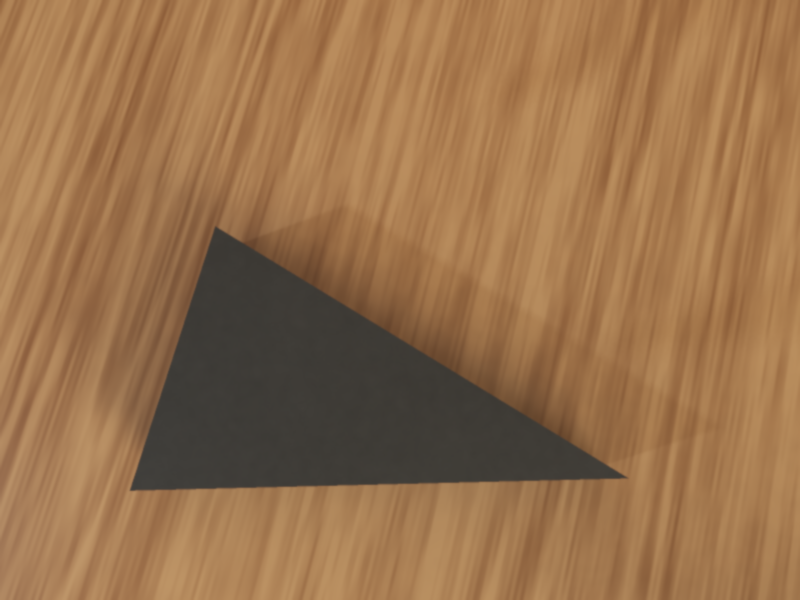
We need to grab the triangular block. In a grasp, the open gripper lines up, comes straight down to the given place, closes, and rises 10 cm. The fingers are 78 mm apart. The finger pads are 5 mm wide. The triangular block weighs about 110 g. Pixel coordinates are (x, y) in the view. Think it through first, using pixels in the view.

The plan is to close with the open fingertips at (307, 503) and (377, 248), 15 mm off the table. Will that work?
Way in: clear.
The fingers overlap it by 8 mm from their tips.
Width at the pads: 50 mm
Once gripped, the pads press on it about 15° from head-on.
Weight: about 110 g
Center of mass: (327, 394), 3 mm horizontally from the middle of where it's gripped
The pads can hold that.
Answer: Yes
